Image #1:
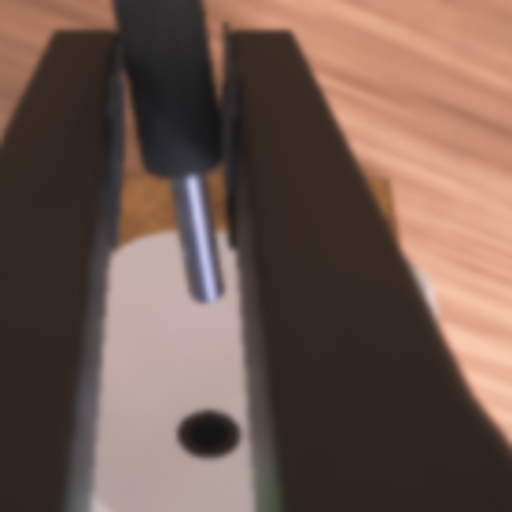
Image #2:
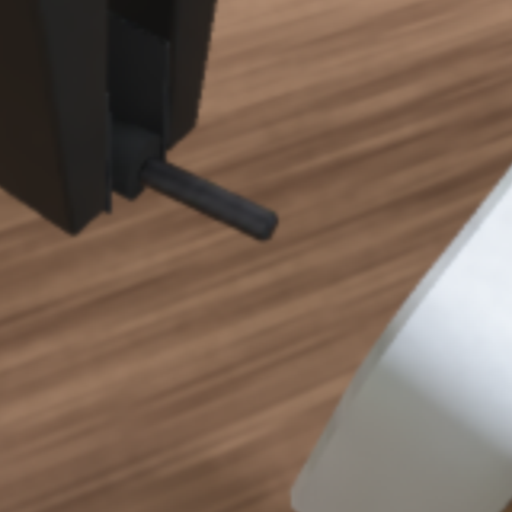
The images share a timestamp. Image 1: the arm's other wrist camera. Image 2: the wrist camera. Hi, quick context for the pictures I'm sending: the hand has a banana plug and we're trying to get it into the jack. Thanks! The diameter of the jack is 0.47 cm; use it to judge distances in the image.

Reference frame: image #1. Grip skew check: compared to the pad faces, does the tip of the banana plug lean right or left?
Right
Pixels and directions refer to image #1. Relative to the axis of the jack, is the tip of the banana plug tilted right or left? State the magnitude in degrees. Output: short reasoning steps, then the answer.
Tip at (207, 296)
30 mm back along its center line: (166, 54)
If it were straight, that would be at (211, 67)
The difference has a component of 45.5 px left
At about 10.17 px/mm, that's 45.5 / 10.17 = 4.5 mm
Its rear end leans asin(4.5 / 30) = 9° that way, so its tip points right
Answer: 9° right
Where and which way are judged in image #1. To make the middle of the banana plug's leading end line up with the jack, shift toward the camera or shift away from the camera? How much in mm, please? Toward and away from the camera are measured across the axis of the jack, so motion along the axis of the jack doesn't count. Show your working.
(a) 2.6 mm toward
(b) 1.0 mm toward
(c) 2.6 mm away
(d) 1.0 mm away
Image #1: tip at (207, 296), jack at (209, 434)
Image #2: tip at (273, 229), jack at (411, 312)
Let g be the gap along the axis, d the offset away from image #1's camera, and s the offset to the right in image #1
s ≈ -0.4 mm
In image #1 it looks 14.9 mm out along the axis: 0.67 g + 0.74 d = 14.9
In image #2 it looks 19.2 mm out along the axis: 1.0 g - 0.06 d - 0.04 s = 19.2
Solving: g = 19.3 mm, d = 2.6 mm
Answer: a
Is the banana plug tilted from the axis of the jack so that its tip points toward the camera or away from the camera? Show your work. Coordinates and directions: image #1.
If it were straight, the banana plug would be seen about 48° from end-on
It's seen about 54° from end-on
Its rear end leans 54 - 48 = 6° away from the camera, so its tip points toward the camera
Answer: Toward
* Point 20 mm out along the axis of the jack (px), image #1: (211, 307)
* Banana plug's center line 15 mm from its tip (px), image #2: (165, 178)
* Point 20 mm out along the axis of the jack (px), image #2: (274, 213)
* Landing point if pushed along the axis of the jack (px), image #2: (403, 325)
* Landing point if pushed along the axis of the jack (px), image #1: (206, 418)
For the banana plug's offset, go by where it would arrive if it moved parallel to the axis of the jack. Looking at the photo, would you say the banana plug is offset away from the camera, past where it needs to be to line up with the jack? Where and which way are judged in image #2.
Yes
